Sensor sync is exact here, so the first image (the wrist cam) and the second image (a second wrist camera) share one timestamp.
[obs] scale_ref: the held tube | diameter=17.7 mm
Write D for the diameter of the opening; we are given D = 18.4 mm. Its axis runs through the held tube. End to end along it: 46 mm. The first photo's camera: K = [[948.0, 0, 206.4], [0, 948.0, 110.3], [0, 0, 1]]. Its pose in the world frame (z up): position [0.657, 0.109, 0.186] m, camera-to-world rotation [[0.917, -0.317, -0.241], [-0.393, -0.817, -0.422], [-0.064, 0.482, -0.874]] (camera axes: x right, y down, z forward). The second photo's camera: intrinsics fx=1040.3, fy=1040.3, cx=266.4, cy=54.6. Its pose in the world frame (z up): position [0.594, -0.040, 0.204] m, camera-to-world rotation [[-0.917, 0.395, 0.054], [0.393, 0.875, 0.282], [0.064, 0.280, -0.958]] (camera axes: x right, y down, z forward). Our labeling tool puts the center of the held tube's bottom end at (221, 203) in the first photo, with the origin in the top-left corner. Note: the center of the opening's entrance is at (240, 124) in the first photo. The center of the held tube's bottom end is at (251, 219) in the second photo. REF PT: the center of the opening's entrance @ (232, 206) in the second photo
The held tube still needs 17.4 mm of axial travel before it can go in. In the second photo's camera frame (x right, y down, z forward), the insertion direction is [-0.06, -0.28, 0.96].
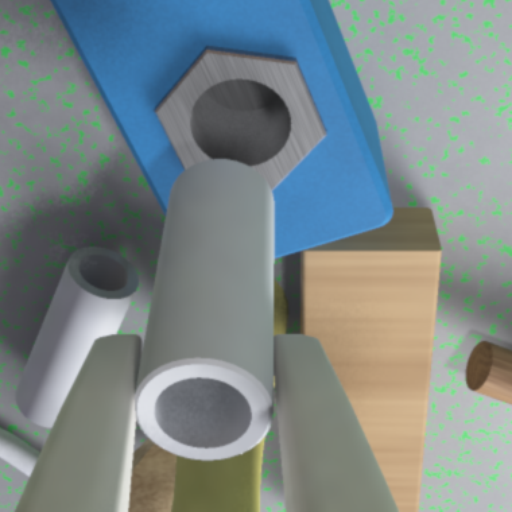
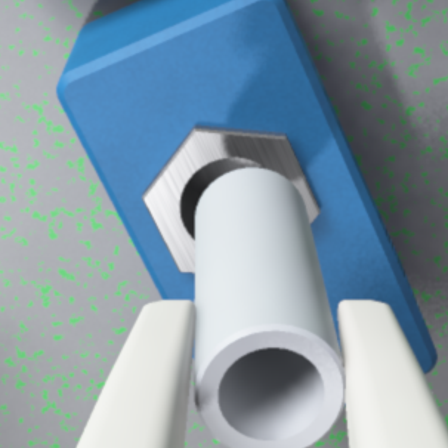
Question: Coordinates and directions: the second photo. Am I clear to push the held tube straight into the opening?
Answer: Not yet. Move the held tube 3.0 mm to the left and 5.4 mm further from the camera. Then push it straight in.

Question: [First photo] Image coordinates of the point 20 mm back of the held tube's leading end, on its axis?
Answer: (214, 279)

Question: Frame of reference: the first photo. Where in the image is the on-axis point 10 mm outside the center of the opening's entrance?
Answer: (238, 152)

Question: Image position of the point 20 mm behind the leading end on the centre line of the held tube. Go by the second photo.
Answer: (258, 282)

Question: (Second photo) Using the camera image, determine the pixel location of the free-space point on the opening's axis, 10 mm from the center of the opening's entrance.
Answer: (234, 231)

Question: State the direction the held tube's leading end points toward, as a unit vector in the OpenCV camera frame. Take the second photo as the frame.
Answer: [-0.06, -0.28, 0.96]

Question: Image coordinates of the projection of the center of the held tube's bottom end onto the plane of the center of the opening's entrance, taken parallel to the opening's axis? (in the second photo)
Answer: (246, 176)

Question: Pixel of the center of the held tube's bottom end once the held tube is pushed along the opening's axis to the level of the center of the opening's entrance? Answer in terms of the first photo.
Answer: (226, 150)

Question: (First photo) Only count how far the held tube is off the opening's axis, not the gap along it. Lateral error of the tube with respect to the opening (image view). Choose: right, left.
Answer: Left

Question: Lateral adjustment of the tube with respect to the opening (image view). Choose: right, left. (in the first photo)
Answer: Right
